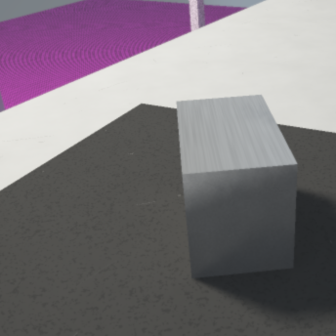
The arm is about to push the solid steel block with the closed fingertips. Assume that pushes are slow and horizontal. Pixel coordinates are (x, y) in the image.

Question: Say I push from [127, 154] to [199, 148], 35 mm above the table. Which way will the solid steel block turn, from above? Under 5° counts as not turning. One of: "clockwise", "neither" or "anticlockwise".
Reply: clockwise
